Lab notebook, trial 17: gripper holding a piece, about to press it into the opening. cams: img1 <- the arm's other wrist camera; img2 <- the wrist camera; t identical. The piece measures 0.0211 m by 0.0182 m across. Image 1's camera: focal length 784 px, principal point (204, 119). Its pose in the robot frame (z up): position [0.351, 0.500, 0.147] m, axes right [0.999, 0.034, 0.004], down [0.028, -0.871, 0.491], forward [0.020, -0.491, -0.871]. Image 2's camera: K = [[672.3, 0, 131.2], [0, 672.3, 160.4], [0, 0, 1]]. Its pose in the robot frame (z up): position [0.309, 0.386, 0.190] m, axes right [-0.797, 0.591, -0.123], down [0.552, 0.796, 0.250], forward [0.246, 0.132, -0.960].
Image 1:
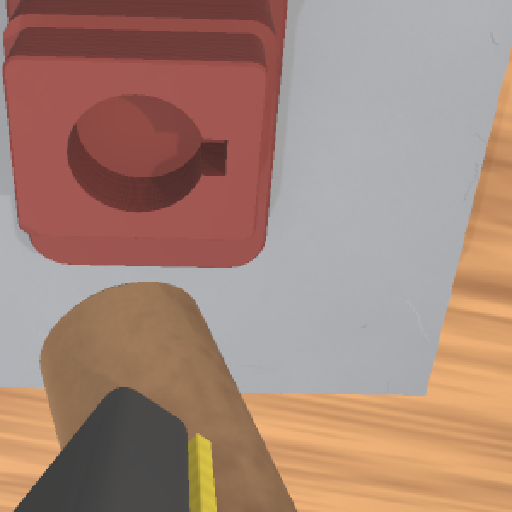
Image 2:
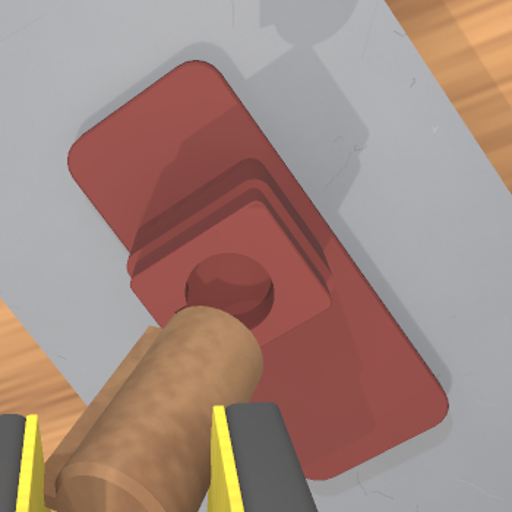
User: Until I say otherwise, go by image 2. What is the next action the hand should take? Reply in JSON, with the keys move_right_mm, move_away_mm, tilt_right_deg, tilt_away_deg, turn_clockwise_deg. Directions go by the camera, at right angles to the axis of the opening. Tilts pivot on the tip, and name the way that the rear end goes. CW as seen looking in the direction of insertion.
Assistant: {"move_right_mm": 3.0, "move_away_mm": 3.9, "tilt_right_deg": 20, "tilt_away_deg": -8, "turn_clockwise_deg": -34}
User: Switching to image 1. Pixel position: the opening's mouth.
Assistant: (136, 155)
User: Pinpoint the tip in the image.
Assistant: (120, 335)
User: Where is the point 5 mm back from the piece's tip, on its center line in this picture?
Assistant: (133, 371)
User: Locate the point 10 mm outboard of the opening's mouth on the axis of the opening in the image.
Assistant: (130, 197)
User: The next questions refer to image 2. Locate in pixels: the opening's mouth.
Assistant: (229, 294)
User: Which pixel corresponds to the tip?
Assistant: (214, 347)
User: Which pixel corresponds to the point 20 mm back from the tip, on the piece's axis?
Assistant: (168, 425)
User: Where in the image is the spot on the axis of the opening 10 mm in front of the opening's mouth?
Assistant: (230, 315)
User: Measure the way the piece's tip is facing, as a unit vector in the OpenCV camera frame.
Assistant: [0.45, -0.36, 0.82]
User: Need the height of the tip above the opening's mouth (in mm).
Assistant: 29.5
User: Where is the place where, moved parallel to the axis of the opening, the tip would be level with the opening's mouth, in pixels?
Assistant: (215, 277)
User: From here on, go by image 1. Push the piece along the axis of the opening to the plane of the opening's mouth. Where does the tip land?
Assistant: (139, 184)
